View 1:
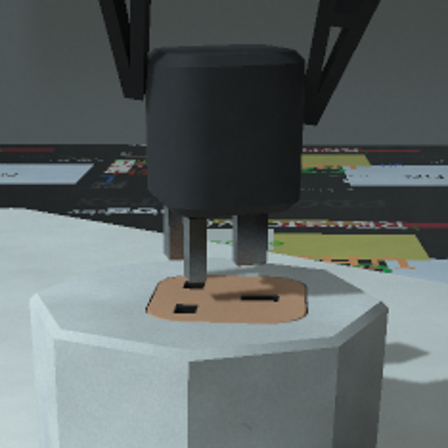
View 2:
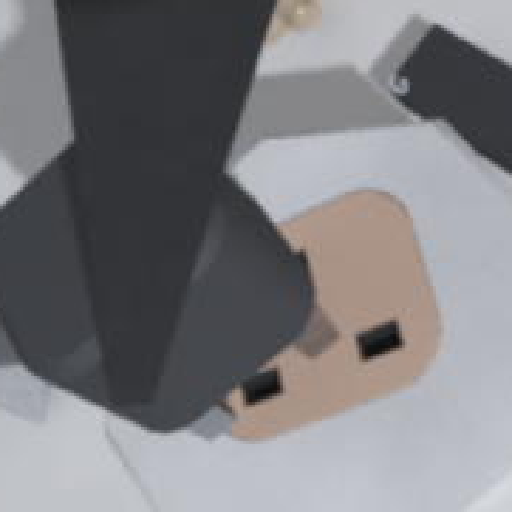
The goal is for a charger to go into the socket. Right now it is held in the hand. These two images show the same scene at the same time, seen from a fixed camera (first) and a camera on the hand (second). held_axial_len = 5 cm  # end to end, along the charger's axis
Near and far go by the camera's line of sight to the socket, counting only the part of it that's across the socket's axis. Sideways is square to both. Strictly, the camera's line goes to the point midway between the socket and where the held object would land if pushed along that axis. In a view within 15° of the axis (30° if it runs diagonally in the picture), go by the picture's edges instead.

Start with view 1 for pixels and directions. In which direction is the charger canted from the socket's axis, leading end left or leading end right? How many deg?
1° right

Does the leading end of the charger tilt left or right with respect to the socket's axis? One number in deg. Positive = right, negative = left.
1

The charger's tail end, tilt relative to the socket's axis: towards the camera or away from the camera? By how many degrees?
1° towards

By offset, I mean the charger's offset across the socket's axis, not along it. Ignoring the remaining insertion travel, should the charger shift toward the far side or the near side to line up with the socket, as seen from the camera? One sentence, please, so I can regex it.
It should shift toward the near side.

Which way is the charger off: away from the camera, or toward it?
away

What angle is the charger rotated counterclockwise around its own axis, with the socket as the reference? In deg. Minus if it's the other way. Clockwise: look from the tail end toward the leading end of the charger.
19

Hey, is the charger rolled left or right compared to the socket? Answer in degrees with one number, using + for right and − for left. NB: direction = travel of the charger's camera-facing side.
19
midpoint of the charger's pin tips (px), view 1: (220, 265)
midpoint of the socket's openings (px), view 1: (228, 297)
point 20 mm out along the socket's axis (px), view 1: (230, 214)
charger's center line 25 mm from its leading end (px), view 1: (221, 162)
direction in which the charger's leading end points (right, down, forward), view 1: [0.02, 0.90, 0.43]
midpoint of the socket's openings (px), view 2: (306, 314)
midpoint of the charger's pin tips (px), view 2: (243, 341)
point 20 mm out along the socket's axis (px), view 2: (253, 275)
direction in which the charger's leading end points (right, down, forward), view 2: [0.52, 0.29, 0.81]
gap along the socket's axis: 5.3 mm
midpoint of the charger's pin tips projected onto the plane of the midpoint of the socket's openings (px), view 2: (257, 350)
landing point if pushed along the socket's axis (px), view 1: (220, 286)
